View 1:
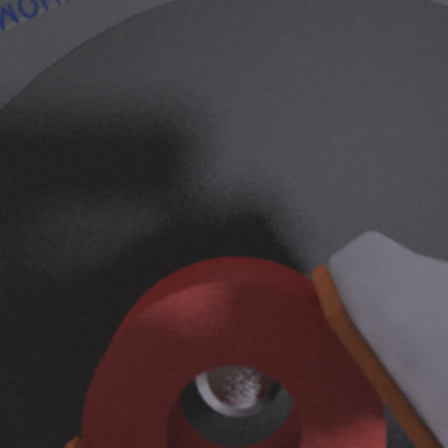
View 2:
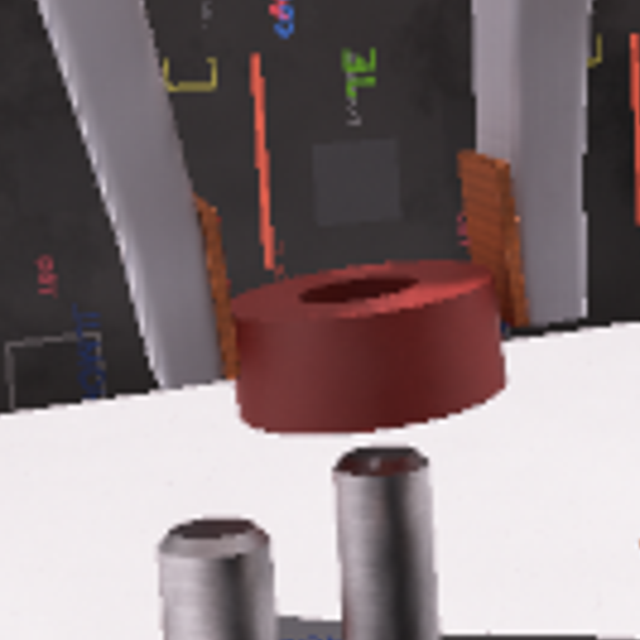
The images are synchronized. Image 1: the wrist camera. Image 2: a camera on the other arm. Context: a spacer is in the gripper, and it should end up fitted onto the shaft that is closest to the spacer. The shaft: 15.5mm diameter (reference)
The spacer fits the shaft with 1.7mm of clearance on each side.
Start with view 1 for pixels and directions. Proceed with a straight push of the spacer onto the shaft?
No. Tilt the spacer's back end 3° right and 5° toward the top of the picture, pivoting on its leading end. Then guide it straight on.
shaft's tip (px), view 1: (240, 373)
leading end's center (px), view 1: (236, 388)
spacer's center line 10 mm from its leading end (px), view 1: (235, 413)
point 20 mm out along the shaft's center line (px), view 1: (243, 408)
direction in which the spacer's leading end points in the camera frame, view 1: [0.00, 0.00, 1.00]
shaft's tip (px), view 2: (380, 452)
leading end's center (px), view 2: (372, 397)
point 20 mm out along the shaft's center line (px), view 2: (373, 326)
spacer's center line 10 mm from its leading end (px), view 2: (364, 335)
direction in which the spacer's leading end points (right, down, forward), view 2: [0.14, 0.97, 0.18]
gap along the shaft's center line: 8.8 mm
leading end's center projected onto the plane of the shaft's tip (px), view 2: (375, 452)
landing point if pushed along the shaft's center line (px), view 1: (235, 374)
